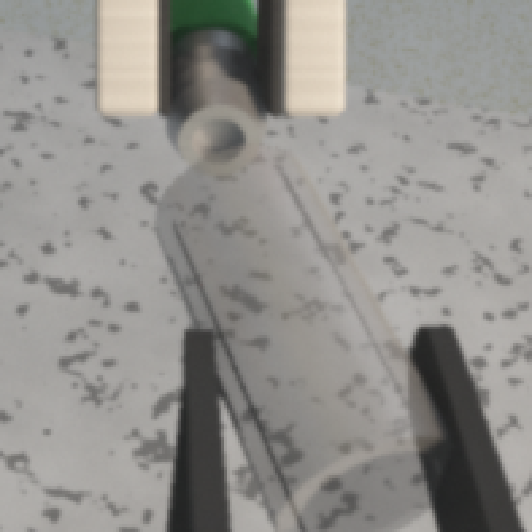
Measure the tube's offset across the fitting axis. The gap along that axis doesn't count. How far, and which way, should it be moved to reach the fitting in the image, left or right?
1 mm left
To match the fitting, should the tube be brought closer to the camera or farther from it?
Farther
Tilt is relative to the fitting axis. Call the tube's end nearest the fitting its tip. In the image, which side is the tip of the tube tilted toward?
Left
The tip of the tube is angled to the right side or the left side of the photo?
It is angled to the left side.
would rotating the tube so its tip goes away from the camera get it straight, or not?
yes
